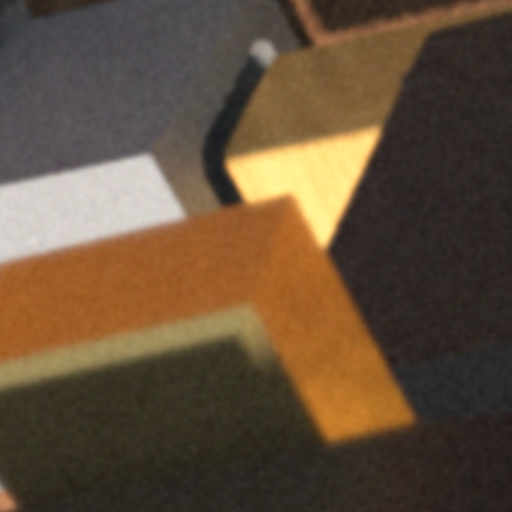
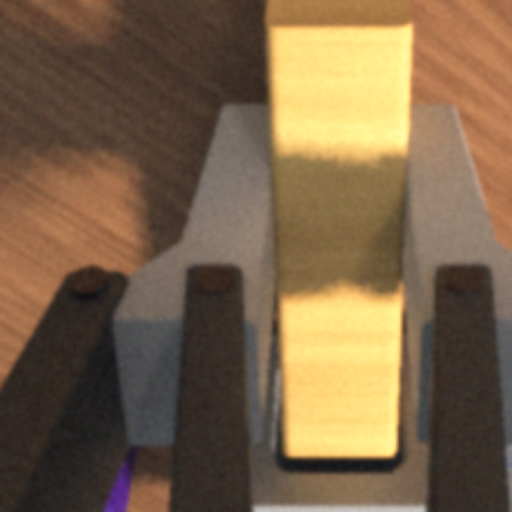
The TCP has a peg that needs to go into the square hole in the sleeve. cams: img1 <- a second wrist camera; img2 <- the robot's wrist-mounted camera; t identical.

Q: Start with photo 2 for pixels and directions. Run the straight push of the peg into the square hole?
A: Yes. It's lined up and straight, so guide it straight in.

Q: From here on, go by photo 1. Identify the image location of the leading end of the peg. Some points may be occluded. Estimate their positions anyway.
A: [284, 162]

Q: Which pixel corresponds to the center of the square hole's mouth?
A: [270, 164]

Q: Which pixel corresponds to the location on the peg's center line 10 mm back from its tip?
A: [359, 146]

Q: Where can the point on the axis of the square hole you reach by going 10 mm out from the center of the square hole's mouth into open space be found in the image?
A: [346, 148]

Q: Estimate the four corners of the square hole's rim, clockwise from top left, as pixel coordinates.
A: [263, 36], [331, 168], [278, 300], [198, 158]

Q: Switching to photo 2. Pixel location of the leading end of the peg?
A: [339, 407]

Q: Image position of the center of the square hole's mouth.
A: [339, 413]

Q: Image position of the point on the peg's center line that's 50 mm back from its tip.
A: [338, 187]

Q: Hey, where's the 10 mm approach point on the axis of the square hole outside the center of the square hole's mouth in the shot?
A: [339, 374]

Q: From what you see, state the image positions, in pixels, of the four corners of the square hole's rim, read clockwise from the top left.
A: [281, 362], [397, 362], [404, 470], [274, 470]

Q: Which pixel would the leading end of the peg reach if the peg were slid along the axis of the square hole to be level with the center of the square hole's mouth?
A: [339, 414]

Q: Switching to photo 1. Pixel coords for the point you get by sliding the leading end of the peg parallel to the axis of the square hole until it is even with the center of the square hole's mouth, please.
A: [270, 165]
